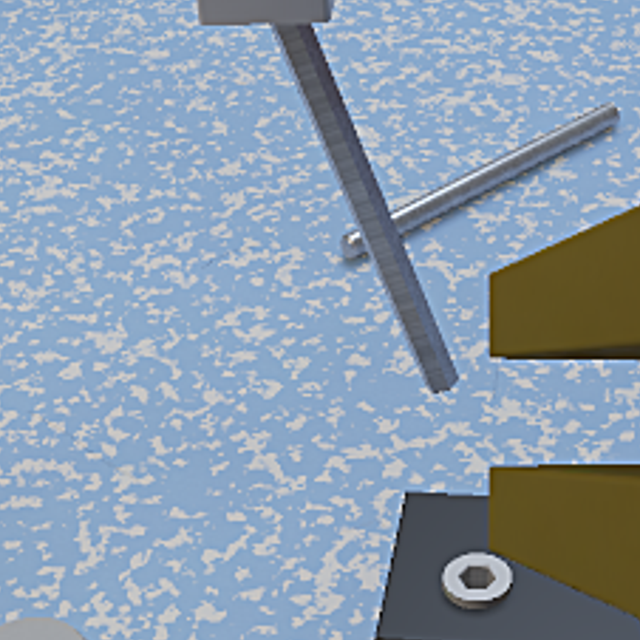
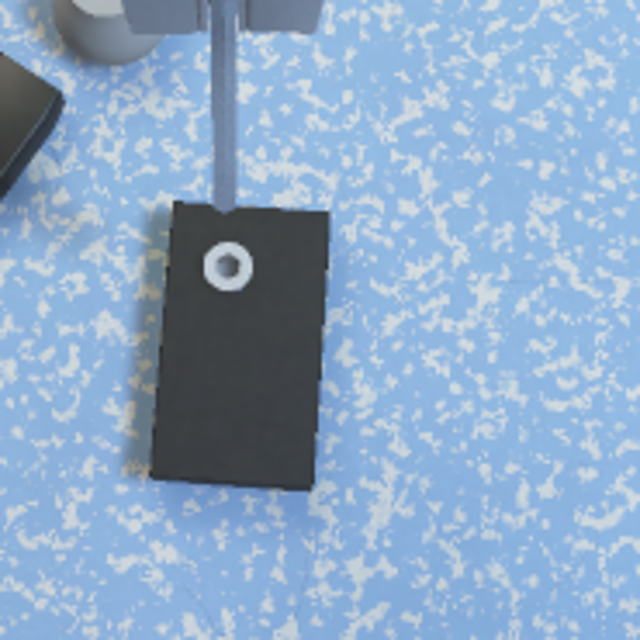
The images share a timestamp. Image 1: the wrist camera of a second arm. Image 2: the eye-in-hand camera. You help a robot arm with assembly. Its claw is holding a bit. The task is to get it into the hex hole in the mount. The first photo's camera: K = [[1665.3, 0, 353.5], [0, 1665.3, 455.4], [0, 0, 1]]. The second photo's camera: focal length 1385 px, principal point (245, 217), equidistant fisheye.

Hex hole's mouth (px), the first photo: (477, 576)
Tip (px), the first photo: (443, 384)
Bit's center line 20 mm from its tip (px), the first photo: (383, 244)
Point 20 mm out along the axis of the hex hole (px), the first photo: (474, 456)
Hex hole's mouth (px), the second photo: (227, 266)
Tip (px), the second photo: (224, 203)
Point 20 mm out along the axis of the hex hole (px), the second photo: (226, 240)
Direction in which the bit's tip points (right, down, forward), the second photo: [-0.01, 0.53, 0.85]
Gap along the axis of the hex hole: 31.0 mm
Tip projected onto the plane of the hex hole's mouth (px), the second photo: (227, 247)
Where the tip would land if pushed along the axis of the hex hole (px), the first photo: (450, 577)
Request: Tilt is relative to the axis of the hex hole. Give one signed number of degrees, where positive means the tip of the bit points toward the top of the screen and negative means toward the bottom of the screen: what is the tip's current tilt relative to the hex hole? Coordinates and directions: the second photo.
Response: -17
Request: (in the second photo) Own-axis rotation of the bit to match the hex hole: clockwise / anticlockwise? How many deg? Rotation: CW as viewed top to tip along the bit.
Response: Hard to tell from this view: somewhere between 27 degrees clockwise and 3 degrees anticlockwise. A closer look or another angle would help.
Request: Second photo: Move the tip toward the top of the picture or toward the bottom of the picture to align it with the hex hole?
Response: Down
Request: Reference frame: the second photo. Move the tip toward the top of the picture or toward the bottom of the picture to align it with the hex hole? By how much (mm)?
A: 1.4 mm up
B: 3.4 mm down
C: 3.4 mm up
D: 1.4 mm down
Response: B
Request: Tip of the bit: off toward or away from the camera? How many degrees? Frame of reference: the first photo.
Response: Toward, 2°
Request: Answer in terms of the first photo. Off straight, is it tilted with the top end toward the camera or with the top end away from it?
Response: Top away
